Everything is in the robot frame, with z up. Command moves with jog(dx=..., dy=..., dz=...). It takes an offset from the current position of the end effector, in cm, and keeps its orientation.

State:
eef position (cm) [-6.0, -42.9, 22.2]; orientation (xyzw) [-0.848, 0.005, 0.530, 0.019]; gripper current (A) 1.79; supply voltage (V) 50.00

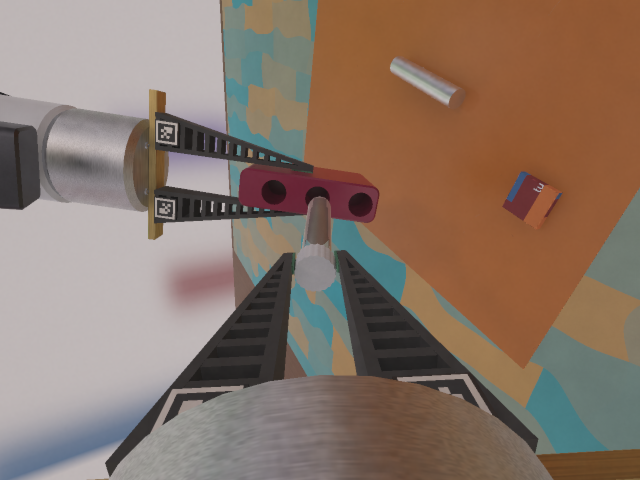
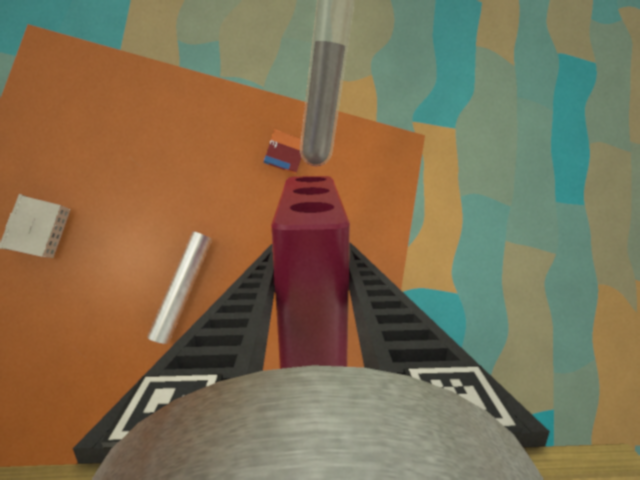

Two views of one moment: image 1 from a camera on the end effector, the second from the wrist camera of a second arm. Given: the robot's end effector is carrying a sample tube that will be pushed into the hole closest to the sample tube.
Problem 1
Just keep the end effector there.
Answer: jog(dx=0.0, dy=0.0, dz=0.0)
